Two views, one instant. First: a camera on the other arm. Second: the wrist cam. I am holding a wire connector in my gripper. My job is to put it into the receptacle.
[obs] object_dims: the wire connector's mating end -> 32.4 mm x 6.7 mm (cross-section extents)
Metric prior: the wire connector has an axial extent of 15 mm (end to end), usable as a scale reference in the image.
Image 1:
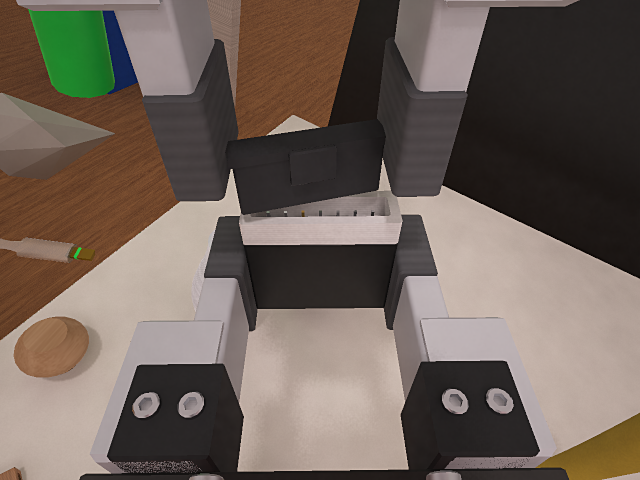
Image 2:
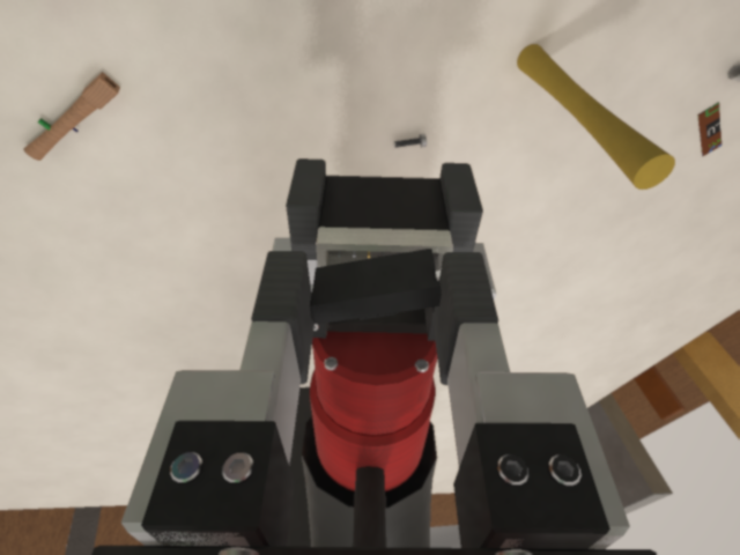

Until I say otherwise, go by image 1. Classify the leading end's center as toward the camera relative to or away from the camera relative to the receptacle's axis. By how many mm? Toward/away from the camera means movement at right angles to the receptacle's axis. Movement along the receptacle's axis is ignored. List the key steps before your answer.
Image 1: leading end at (309, 194), receptacle at (320, 206)
Image 2: leading end at (374, 266), receptacle at (383, 260)
Let g be the gap along the axis, d the offset away from image 1's camera, and s the offset to the right in image 1
s ≈ -2.6 mm
In image 1 it looks 2.9 mm out along the axis: 0.76 g + 0.65 d + 0.01 s = 2.9
In image 2 it looks 1.4 mm out along the axis: 0.68 g - 0.73 d + 0.04 s = 1.4
Solving: g = 3.1 mm, d = 0.8 mm
Answer: away, 0.8 mm
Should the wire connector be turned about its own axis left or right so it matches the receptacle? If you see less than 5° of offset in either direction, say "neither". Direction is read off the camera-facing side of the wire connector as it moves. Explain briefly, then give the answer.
Across its leading end, its midline runs from (239, 206) to (374, 182)
Matched to the receptacle, that would run from (239, 195) to (378, 193)
So it's rolled about 15° right
Answer: left
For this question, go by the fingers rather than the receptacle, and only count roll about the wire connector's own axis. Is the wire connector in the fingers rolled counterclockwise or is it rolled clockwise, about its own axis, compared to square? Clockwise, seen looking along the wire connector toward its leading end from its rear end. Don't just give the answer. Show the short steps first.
Across its leading end, its midline runs from (239, 206) to (374, 182)
Square in the fingers, that would run from (239, 196) to (378, 192)
So it's rolled about 14° counterclockwise
Answer: counterclockwise
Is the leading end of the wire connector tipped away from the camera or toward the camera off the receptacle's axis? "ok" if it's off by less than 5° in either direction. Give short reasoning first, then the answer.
If it were straight, the wire connector would be seen about 51° from end-on
It's seen about 51° from end-on
Its rear end leans 51 - 51 = 0°
Answer: ok
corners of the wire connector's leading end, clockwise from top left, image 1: (238, 197), (369, 174), (379, 191), (241, 216)
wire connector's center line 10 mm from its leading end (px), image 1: (308, 157)
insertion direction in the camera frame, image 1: [0.00, 0.70, 0.72]
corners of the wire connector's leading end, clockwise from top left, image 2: (314, 267), (431, 247), (435, 265), (322, 283)
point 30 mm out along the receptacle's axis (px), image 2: (385, 348)
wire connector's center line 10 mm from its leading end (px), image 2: (374, 292)
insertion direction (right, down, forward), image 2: [0.01, -0.71, 0.71]
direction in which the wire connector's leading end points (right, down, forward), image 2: [0.01, -0.70, 0.71]
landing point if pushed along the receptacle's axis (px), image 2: (374, 258)
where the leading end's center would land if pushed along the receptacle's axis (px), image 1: (309, 204)
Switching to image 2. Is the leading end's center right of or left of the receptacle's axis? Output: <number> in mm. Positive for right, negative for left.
-2.6
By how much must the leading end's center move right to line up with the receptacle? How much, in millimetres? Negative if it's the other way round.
2.6
